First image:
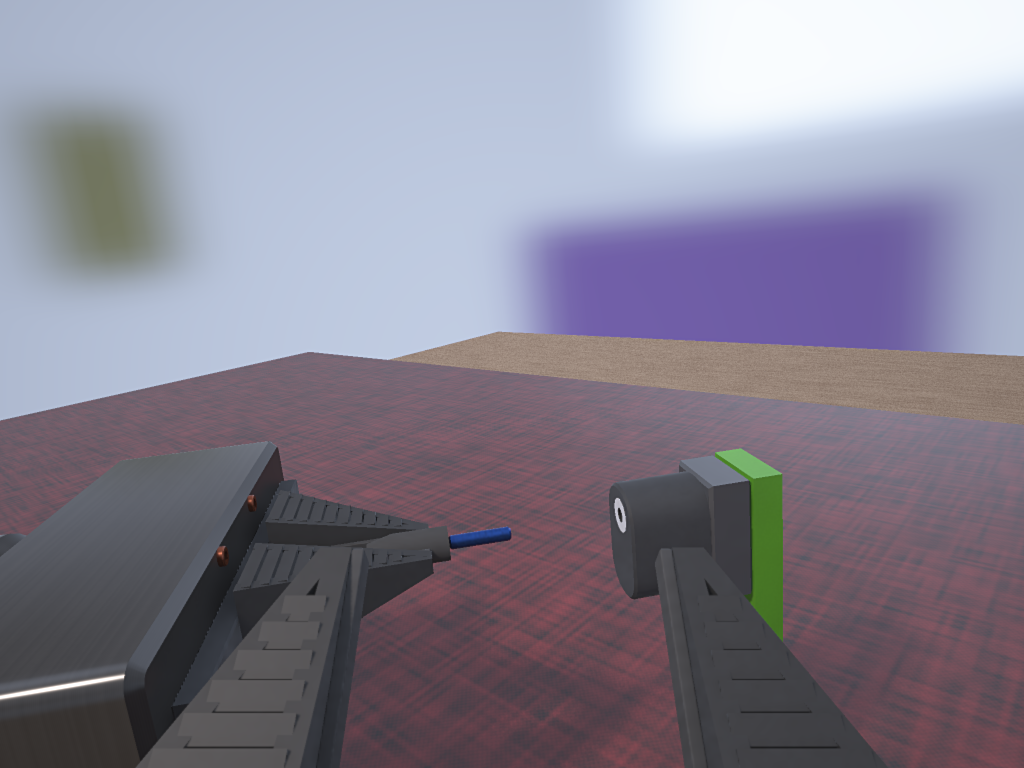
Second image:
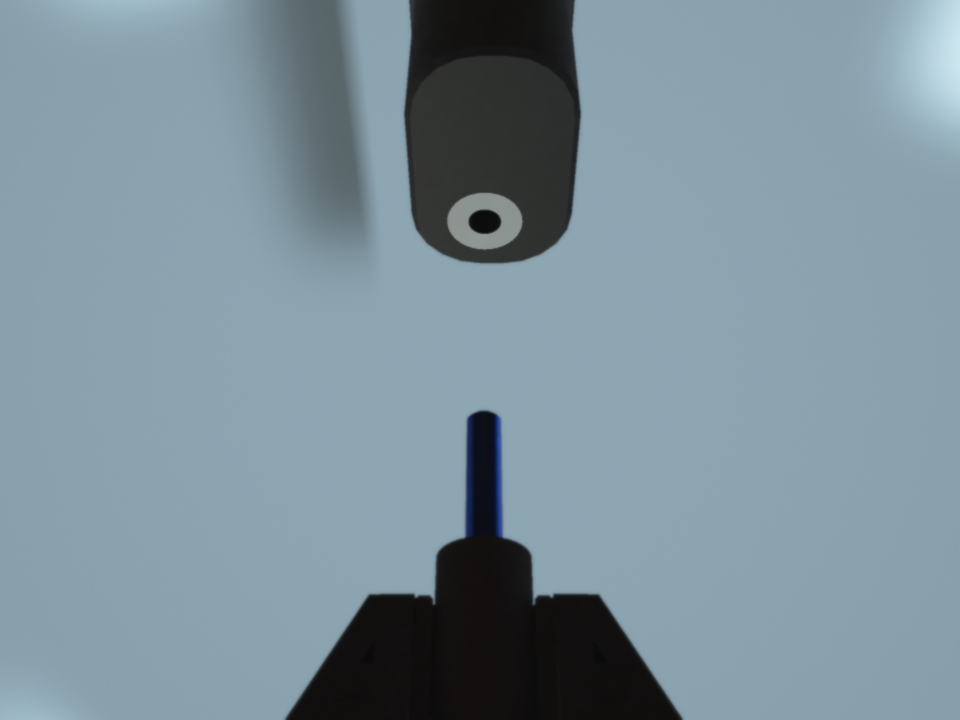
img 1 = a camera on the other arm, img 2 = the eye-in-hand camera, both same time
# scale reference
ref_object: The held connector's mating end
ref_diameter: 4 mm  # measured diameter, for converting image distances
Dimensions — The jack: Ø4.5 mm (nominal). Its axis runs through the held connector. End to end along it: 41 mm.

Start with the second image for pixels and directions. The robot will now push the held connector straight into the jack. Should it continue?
Yes. It's lined up and straight, so slide it straight in.
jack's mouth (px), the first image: (620, 515)
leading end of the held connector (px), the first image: (510, 533)
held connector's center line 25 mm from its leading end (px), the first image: (424, 546)
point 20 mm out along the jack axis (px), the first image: (554, 525)
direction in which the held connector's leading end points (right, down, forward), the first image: [0.98, -0.12, 0.14]
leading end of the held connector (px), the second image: (483, 417)
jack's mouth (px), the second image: (484, 221)
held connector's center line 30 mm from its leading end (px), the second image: (483, 674)
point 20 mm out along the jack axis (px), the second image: (484, 331)
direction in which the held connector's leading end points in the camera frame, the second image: [0.00, -0.77, 0.64]
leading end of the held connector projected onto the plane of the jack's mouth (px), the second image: (484, 221)
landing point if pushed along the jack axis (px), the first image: (620, 515)
